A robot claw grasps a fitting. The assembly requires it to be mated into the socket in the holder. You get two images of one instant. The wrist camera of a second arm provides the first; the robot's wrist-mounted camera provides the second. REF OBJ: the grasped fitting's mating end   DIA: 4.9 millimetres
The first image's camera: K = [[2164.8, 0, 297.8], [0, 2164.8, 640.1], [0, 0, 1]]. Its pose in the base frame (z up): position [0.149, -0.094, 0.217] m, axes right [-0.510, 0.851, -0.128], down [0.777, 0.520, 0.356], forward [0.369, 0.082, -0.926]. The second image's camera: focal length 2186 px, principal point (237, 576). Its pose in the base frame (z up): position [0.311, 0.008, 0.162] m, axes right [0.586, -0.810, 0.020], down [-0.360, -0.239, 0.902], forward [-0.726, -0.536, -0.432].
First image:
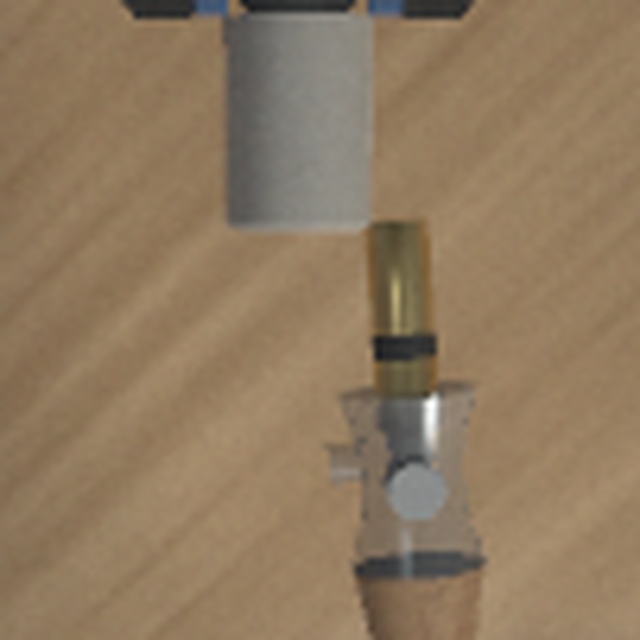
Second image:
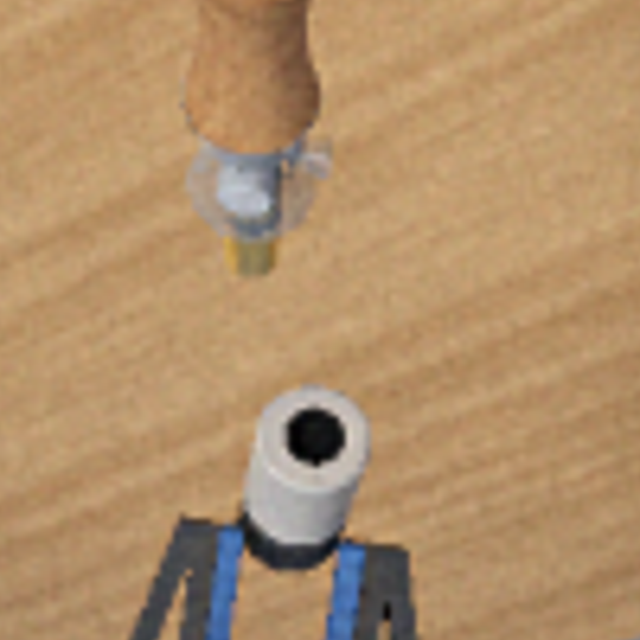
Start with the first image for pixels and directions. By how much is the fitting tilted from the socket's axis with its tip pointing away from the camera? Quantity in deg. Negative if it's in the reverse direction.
0
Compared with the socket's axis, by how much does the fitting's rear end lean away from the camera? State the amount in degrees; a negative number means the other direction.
0
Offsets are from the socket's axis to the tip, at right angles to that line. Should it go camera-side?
Yes.
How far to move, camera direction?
16.5 mm toward the camera.
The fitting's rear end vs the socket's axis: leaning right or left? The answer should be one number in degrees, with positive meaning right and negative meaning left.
4
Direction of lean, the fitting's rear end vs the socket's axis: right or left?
right
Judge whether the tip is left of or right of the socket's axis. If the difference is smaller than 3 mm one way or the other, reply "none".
right
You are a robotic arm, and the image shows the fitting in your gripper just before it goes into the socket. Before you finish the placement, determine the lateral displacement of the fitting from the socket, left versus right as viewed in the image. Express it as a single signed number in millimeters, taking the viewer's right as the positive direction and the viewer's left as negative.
+7.1 mm
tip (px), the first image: (395, 220)
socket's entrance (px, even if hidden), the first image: (298, 227)
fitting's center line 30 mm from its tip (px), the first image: (421, 603)
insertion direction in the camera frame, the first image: [0.00, -0.97, -0.24]
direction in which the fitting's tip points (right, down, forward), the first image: [-0.08, -0.97, -0.23]
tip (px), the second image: (251, 255)
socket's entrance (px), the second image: (314, 436)
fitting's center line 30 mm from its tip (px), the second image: (252, 73)
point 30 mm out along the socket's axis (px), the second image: (358, 281)
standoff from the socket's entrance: 0.0003 m
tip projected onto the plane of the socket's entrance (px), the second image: (251, 257)
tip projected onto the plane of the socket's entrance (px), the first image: (395, 215)
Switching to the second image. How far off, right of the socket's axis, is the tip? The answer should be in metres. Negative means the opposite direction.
-0.0088
